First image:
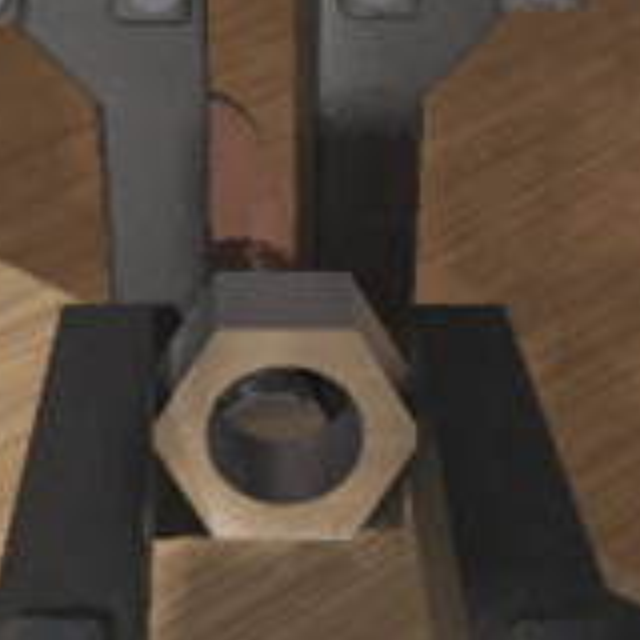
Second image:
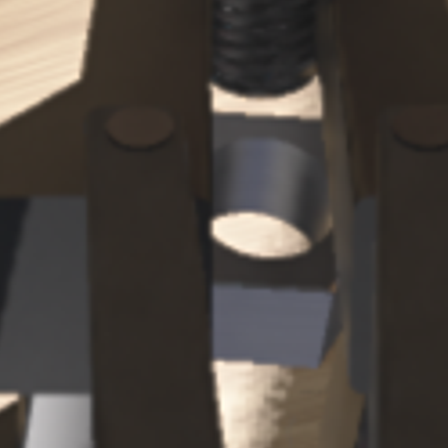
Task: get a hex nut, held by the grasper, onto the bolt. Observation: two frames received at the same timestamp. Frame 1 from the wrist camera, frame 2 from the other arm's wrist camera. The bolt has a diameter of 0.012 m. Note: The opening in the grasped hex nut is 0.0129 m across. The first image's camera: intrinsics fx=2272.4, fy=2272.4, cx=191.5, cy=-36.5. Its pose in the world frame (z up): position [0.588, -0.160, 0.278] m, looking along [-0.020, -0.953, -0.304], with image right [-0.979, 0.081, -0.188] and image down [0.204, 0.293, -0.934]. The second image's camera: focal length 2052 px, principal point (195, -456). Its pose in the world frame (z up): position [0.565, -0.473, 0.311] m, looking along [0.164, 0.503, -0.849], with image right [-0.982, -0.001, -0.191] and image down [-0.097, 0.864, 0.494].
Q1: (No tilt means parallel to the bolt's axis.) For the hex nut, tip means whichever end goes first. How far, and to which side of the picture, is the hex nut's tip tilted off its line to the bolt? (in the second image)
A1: 6° to the right

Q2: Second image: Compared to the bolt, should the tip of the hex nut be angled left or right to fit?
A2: Left.

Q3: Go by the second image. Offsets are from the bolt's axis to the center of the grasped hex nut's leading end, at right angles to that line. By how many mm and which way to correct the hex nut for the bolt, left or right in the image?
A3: 0.6 mm left

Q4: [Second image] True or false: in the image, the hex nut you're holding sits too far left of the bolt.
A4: False

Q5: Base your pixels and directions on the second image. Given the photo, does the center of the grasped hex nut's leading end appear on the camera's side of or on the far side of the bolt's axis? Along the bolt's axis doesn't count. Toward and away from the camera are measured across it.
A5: camera's side

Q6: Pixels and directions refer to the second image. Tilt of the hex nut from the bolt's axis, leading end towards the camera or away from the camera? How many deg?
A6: towards, 6°

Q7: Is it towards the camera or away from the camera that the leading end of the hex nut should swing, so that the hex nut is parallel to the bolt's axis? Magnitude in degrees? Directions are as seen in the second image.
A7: away, 6°

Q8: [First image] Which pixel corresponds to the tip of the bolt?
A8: (269, 456)

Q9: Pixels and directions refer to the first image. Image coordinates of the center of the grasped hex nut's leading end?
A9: (281, 373)

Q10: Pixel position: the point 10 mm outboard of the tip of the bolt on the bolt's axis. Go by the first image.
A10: (283, 507)

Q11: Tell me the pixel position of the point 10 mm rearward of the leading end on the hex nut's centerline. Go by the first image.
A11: (284, 434)

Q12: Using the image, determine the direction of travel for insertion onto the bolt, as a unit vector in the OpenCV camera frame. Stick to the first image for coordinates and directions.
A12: [-0.09, -0.22, 0.97]

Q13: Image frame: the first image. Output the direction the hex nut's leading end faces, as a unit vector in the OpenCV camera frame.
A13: [0.01, -0.33, 0.94]

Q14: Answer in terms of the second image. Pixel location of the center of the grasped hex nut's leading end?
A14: (264, 195)

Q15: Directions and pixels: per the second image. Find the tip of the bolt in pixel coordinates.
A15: (259, 59)

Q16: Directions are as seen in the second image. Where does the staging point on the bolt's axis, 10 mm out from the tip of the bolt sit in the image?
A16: (258, 144)

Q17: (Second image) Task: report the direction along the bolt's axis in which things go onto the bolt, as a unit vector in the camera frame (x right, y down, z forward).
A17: [0.00, -0.90, -0.44]

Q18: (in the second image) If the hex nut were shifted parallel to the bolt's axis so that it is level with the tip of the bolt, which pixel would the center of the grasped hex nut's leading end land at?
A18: (265, 140)

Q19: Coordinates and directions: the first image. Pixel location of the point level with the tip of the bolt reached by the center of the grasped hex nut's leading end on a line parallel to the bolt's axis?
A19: (272, 344)

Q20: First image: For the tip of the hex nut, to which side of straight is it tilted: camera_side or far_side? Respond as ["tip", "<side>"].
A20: ["tip", "camera_side"]
